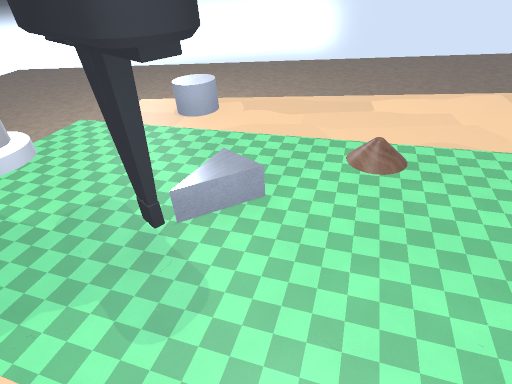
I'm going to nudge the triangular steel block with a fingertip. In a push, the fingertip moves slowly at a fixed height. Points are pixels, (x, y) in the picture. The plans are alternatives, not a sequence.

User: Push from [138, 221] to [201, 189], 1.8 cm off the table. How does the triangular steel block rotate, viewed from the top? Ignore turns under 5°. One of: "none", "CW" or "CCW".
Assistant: none

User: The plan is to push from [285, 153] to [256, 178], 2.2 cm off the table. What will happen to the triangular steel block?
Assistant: It slides, and turns clockwise by about 20° (seen from above).

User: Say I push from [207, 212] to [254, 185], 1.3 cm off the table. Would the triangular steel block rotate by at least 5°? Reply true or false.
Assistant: true

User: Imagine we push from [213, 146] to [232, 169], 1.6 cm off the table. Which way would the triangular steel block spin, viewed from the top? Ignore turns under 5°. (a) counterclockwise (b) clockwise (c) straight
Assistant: b

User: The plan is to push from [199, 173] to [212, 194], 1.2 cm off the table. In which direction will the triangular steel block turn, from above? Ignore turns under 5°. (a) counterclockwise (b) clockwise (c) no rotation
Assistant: a

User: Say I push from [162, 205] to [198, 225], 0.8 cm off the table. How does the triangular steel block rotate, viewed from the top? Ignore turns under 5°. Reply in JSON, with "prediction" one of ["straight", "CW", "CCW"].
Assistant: {"prediction": "CCW"}

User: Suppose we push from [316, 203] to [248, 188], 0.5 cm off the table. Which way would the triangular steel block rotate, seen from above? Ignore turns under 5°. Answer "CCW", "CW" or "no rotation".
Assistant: CCW

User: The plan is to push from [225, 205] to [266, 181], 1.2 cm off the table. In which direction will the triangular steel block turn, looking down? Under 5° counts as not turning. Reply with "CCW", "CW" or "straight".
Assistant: CCW

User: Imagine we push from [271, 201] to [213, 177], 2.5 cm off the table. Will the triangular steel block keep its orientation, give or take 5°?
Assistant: No
